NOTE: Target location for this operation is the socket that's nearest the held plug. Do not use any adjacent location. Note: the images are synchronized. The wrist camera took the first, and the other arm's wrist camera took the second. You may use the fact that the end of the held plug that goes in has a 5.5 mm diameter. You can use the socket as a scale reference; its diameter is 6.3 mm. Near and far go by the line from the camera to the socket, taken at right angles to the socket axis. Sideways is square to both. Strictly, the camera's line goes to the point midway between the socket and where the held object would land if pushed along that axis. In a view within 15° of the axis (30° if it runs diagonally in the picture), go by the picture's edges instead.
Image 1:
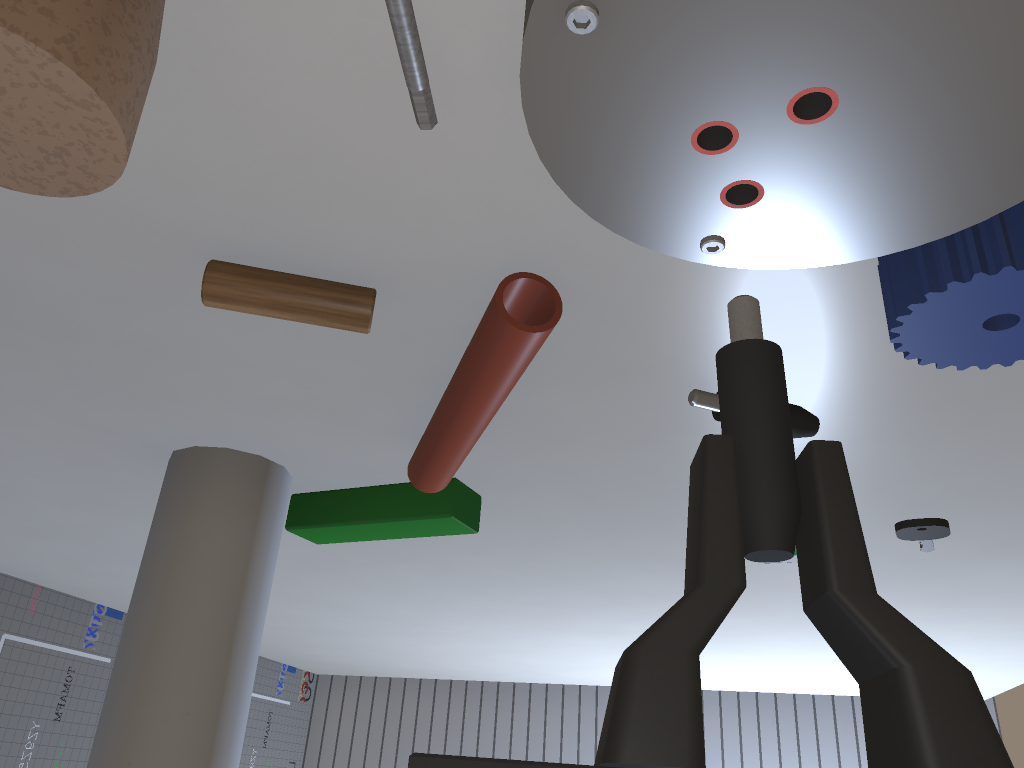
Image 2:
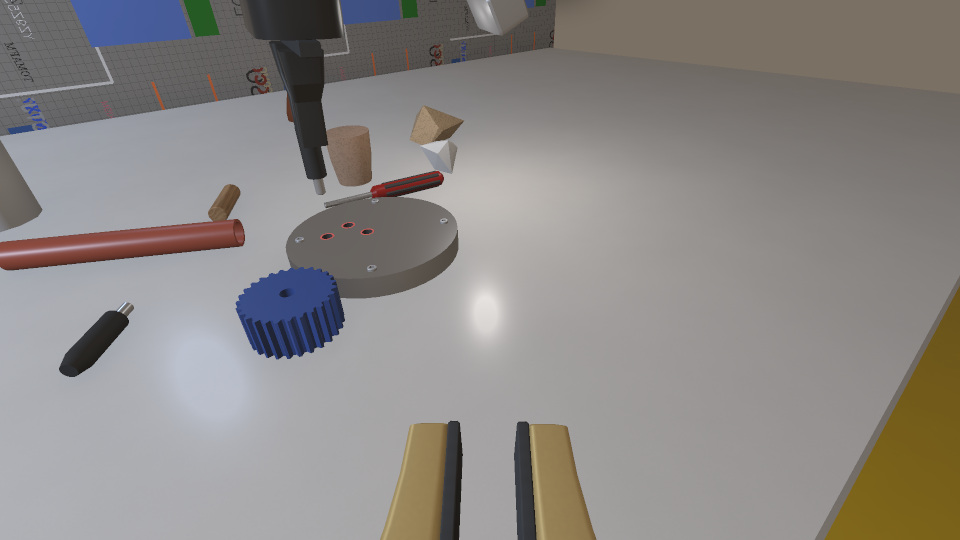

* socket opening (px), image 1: (741, 194)
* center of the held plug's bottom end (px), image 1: (742, 300)
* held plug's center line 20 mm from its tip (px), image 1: (753, 402)
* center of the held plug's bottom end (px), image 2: (321, 193)
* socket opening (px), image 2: (327, 236)
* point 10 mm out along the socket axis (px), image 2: (323, 221)
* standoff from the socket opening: 26.4 mm
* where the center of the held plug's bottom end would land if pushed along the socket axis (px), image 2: (330, 233)
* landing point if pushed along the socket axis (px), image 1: (734, 184)
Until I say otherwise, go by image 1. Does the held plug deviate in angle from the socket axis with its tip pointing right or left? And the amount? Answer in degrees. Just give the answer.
1° left
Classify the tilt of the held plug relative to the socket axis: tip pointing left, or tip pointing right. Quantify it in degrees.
1° left
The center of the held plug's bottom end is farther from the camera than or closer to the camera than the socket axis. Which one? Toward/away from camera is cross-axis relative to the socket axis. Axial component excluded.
closer
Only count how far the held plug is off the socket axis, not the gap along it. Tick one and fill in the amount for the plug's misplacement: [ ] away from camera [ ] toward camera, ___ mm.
Toward camera, 3.1 mm
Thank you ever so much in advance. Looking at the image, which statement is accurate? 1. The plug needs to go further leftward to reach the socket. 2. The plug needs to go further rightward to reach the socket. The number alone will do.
2
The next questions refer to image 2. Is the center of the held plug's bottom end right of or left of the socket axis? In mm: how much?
2.4 mm right
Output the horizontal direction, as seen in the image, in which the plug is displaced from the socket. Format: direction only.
right
